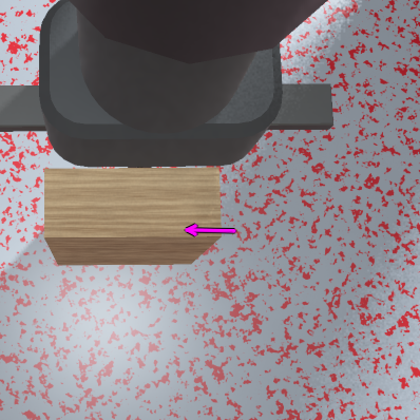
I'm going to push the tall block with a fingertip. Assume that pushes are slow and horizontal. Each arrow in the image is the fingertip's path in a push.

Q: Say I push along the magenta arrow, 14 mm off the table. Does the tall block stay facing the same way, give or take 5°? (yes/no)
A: yes
